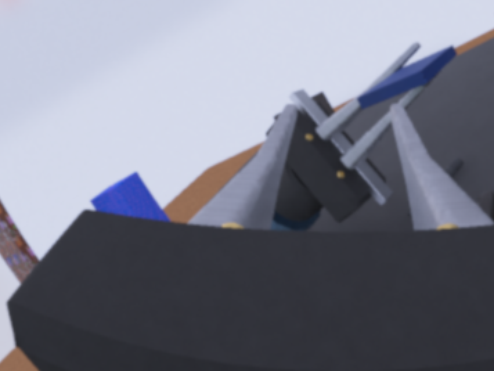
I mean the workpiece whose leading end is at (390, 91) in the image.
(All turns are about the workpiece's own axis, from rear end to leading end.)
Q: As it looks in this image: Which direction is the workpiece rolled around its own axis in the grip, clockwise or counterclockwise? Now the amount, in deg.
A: clockwise, 20.8°

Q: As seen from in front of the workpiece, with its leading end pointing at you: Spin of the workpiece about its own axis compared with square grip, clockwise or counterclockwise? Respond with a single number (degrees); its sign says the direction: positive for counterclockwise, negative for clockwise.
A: -20.8
